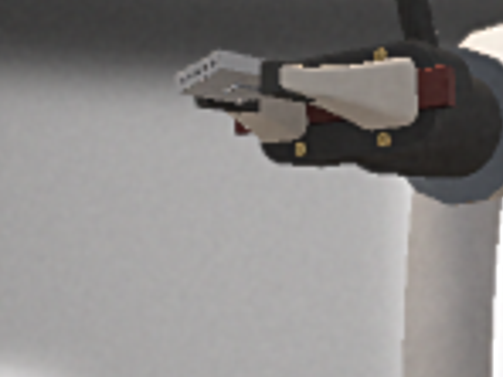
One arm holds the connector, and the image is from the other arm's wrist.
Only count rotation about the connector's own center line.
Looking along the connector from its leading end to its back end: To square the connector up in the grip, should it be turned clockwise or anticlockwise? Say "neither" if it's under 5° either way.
Clockwise
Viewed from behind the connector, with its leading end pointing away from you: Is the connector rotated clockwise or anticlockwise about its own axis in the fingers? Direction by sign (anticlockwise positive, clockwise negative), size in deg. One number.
-14
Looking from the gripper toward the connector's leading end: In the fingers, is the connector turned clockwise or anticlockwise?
Clockwise
